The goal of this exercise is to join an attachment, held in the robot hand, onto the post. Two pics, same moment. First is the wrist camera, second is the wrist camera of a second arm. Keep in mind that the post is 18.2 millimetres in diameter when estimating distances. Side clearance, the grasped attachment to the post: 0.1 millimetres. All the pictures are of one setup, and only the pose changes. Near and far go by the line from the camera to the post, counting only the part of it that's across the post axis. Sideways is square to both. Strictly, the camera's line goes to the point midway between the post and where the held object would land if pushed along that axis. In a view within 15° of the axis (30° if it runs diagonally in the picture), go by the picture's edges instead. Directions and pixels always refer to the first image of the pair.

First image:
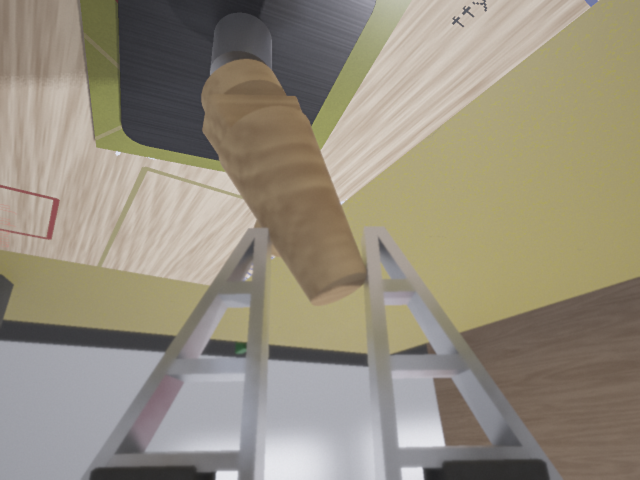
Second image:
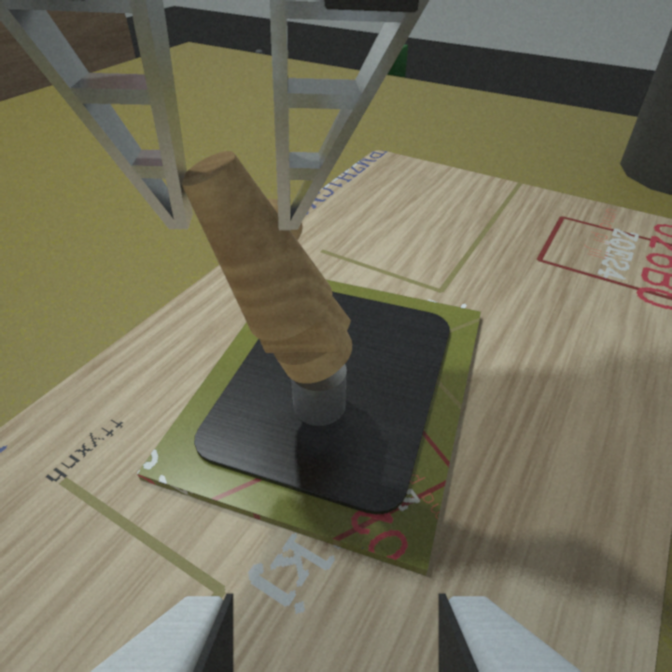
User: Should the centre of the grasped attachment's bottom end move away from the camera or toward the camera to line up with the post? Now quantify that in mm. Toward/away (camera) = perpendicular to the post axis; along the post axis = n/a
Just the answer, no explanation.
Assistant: 0 mm
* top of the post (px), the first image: (241, 77)
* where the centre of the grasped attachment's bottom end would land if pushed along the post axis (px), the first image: (241, 77)
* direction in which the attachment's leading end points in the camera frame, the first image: [-0.42, -0.81, 0.42]

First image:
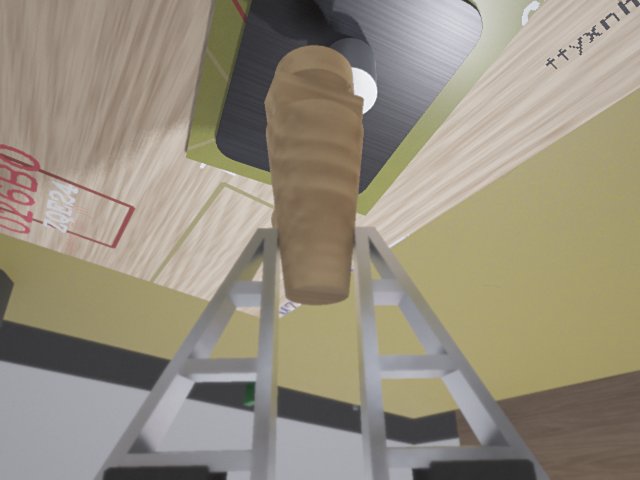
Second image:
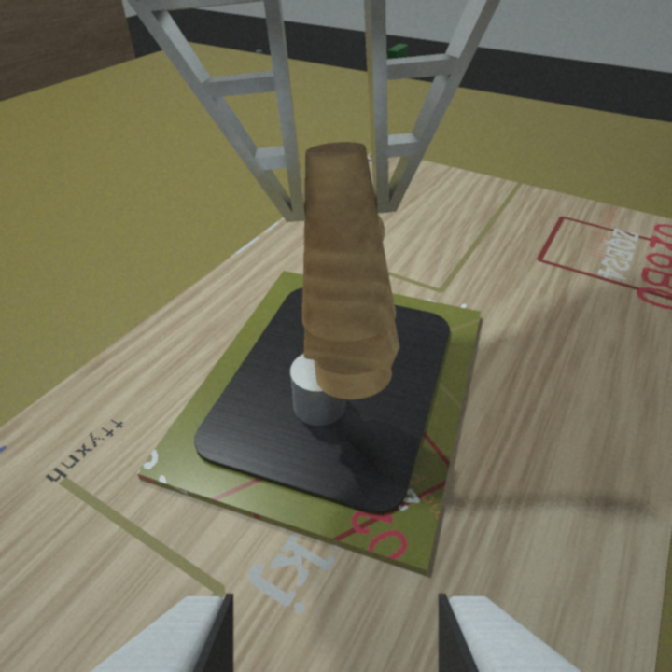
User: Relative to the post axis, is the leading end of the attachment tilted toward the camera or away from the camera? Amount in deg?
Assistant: 9.7° toward
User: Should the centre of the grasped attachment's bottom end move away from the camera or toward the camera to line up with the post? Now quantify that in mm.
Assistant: 8 mm away
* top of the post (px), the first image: (348, 93)
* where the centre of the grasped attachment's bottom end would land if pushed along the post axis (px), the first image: (315, 66)
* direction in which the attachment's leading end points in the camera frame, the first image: [-0.02, -0.90, 0.44]

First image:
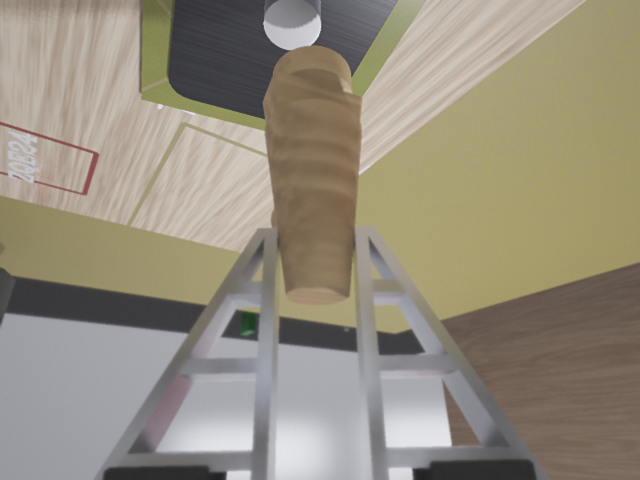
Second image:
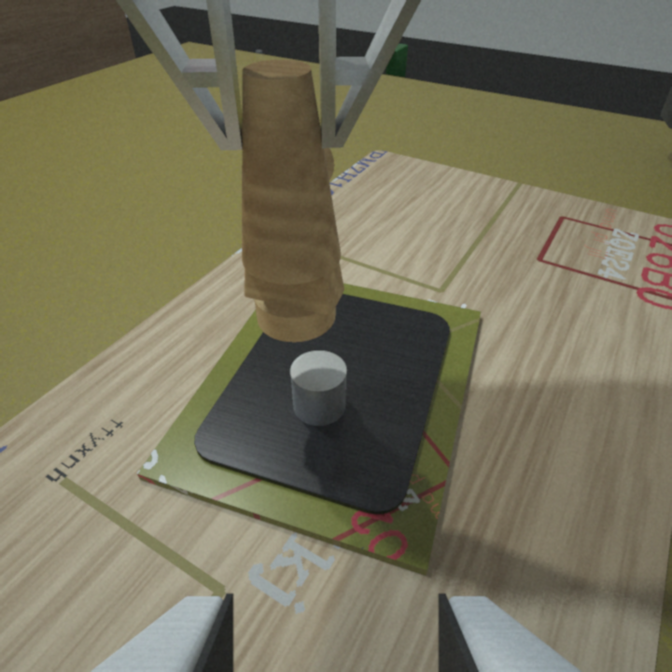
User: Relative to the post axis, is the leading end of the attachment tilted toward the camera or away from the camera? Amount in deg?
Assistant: 0.0°
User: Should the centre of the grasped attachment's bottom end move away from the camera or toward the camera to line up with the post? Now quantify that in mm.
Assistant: 0 mm
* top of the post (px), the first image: (292, 25)
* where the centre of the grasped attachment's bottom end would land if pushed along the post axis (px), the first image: (311, 26)
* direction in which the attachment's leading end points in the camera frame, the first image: [-0.03, -0.90, 0.44]

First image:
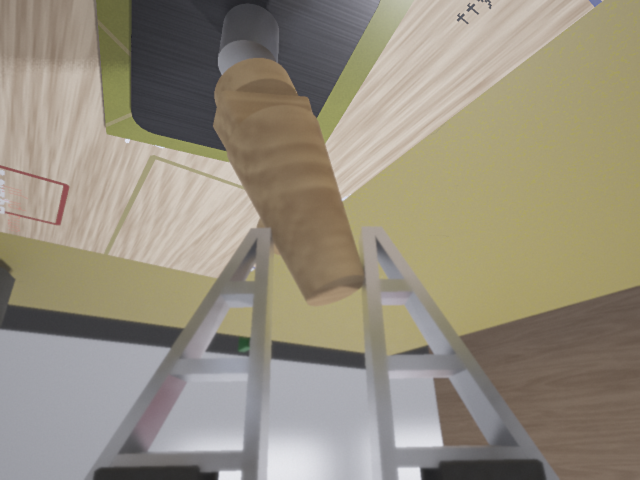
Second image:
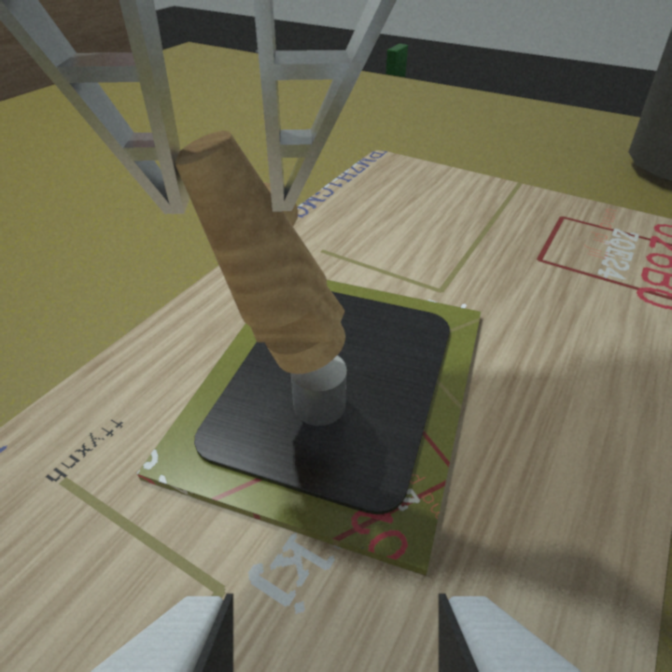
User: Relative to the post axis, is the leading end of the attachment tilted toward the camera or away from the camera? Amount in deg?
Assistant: 4.8° away
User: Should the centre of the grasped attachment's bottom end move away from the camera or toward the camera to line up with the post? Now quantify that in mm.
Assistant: 1 mm away
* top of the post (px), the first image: (248, 66)
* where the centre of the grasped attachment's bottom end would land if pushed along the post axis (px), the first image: (255, 66)
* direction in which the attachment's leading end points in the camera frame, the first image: [-0.35, -0.82, 0.44]

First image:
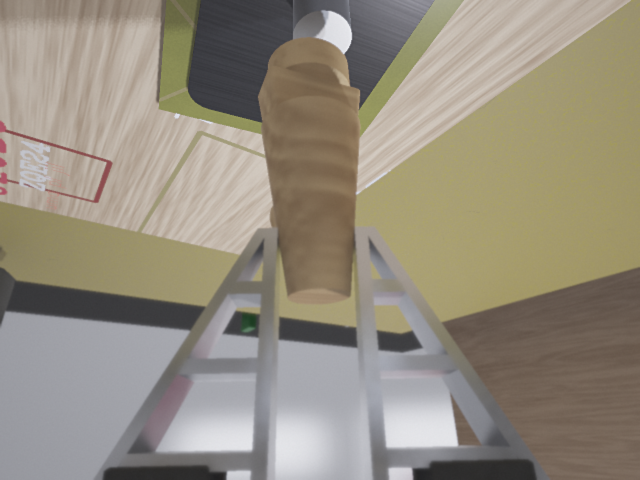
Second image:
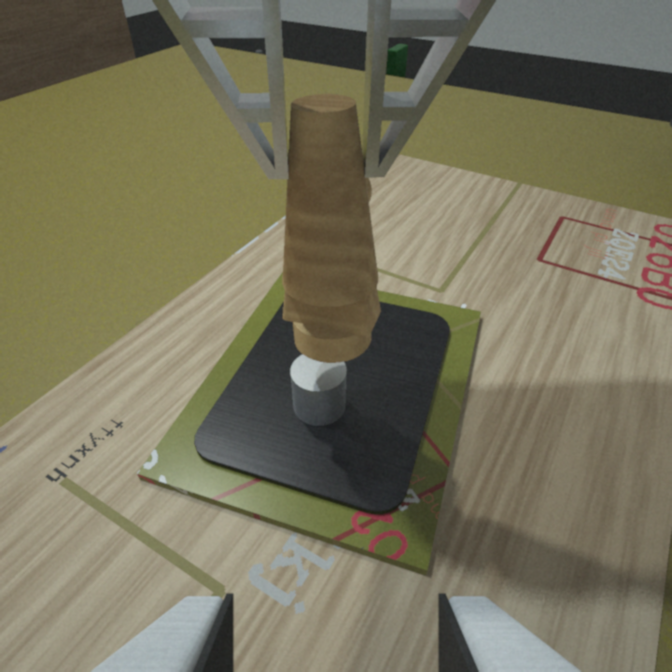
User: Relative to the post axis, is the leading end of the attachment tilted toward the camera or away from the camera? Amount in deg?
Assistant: 2.9° toward
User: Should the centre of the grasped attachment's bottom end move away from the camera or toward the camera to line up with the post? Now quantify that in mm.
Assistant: 2 mm away
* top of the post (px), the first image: (322, 38)
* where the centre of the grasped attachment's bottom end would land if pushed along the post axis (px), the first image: (307, 32)
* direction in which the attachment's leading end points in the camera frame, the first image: [-0.05, -0.92, 0.38]

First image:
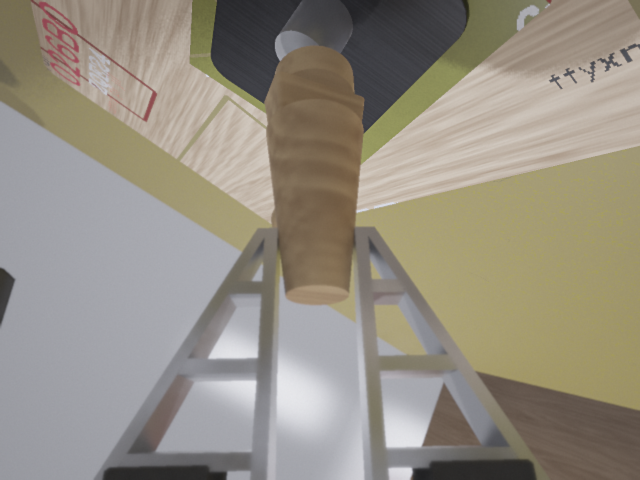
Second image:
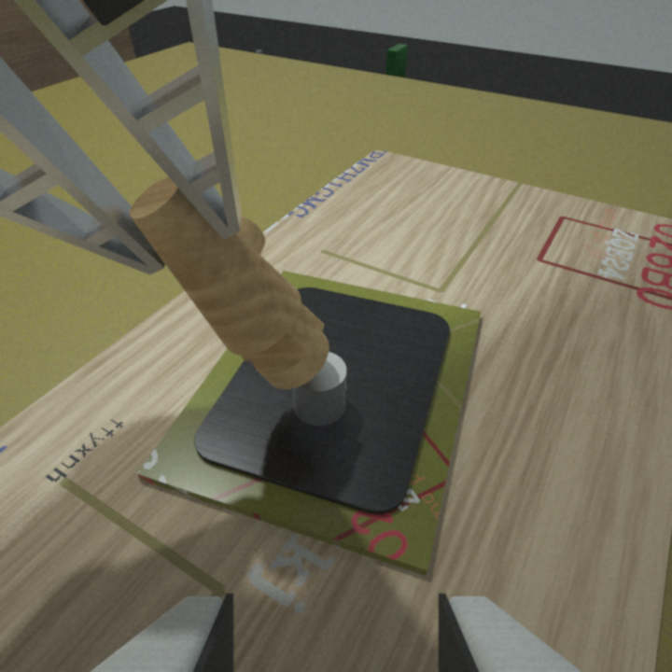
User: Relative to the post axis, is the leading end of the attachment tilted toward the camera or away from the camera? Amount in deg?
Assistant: 16.5° away
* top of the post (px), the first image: (301, 58)
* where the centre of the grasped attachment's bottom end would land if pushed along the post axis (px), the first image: (321, 66)
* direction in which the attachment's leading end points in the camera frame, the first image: [-0.02, -0.90, 0.44]
